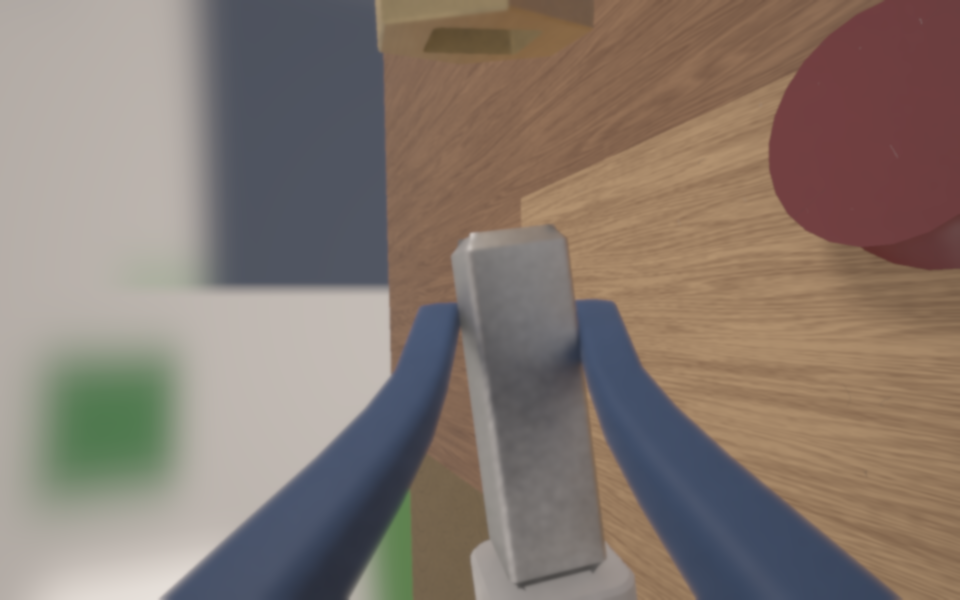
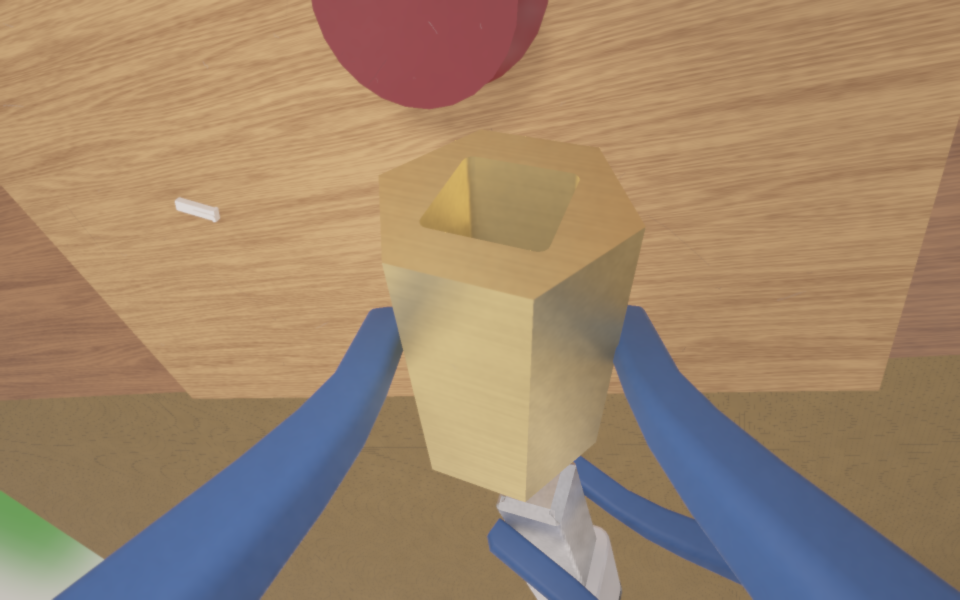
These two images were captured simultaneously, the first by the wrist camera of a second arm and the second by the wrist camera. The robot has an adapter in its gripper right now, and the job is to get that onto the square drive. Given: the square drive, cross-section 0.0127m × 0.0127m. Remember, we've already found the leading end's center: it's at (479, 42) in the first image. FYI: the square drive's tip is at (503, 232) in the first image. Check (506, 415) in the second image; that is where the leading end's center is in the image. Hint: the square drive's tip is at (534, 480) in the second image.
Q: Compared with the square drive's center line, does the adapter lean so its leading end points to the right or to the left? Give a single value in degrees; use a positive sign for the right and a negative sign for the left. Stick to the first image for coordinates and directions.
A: -7
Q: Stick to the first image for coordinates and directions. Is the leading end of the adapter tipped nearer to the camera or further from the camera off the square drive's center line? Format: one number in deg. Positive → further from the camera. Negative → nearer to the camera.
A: 10
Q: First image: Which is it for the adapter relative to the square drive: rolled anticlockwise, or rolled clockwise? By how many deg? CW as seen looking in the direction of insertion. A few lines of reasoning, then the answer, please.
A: Across its leading end, its midline runs from (380, 39) to (571, 44)
Matched to the square drive, that would run from (380, 39) to (571, 44)
So it's rolled about 0°
Final answer: 0°
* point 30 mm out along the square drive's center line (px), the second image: (497, 395)
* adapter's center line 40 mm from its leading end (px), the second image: (502, 209)
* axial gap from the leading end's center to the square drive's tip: 24.0 mm
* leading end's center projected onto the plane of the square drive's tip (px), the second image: (534, 480)
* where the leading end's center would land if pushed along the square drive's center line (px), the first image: (503, 232)
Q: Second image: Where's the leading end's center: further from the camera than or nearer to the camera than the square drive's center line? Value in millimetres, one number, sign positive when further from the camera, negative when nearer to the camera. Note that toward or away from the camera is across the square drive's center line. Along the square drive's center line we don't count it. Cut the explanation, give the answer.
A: 0.1
